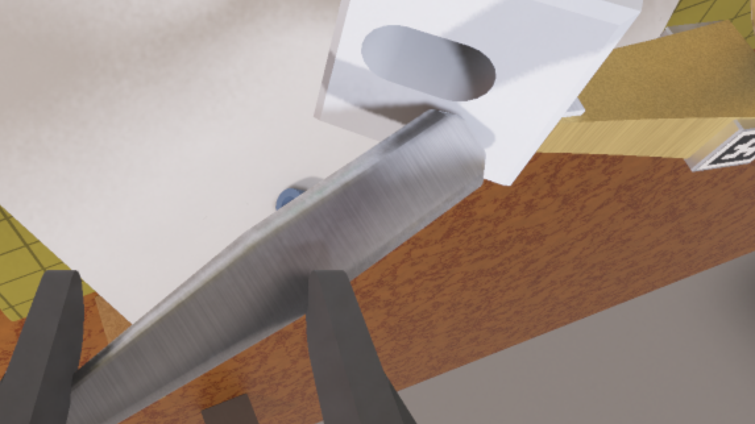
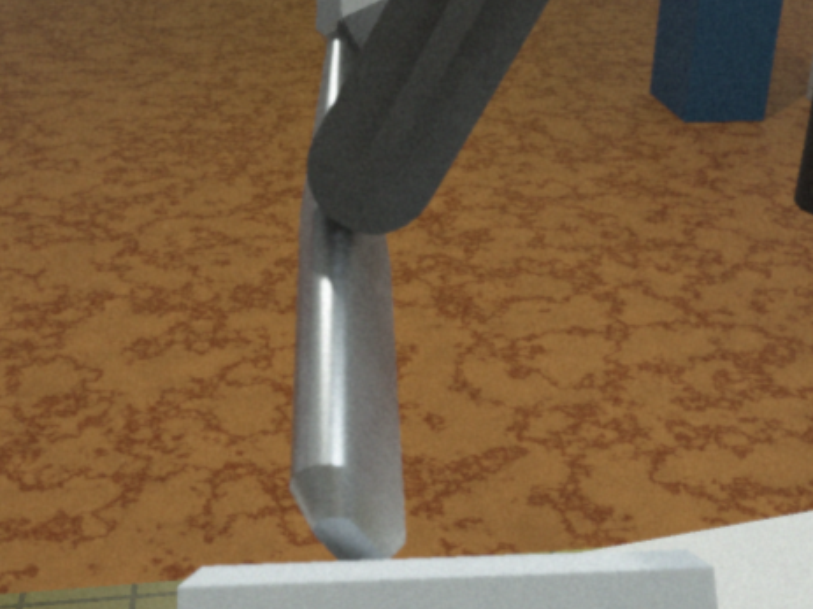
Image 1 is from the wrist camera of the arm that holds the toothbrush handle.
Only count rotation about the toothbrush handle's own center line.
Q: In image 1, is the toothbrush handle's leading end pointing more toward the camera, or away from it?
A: Away
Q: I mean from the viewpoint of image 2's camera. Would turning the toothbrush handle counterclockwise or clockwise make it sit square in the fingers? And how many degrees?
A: Clockwise, 24°
